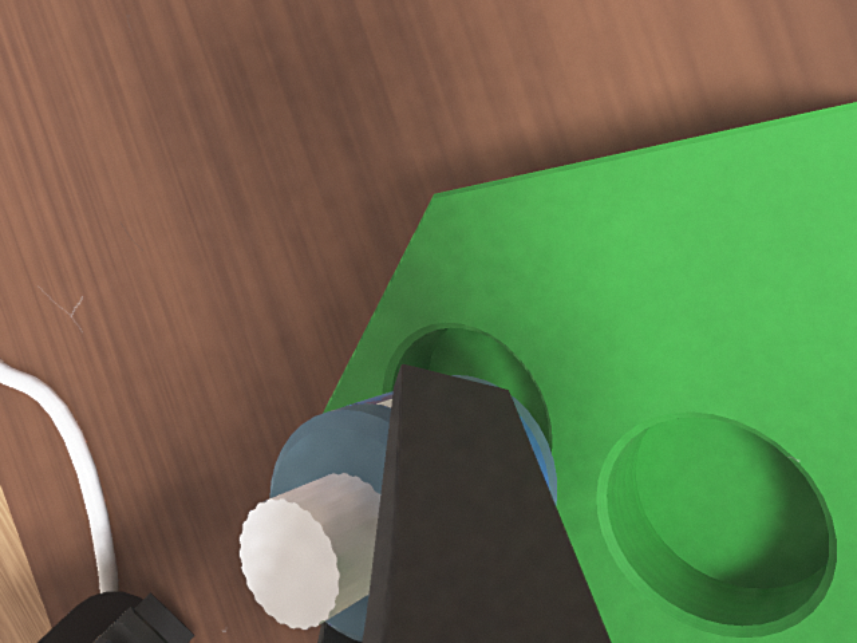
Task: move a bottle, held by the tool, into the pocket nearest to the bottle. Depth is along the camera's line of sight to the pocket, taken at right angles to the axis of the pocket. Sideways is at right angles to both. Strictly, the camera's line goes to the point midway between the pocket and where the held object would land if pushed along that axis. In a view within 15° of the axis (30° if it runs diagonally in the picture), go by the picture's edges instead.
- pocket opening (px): [461, 420]
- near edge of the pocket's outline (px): [526, 378]
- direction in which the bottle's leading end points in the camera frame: [0.55, -0.10, 0.83]
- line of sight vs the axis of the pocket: 39°
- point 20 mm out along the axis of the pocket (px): [392, 461]
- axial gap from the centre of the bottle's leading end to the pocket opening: 10 mm
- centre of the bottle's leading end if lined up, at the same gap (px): [427, 440]
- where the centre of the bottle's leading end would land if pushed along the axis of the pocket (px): [504, 448]
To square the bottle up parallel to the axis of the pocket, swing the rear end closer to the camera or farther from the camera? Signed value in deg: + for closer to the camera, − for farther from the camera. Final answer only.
-7
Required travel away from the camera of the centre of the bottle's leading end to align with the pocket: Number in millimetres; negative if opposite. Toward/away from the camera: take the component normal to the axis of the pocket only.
5
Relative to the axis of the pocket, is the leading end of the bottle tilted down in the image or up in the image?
down
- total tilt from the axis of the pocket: 8°
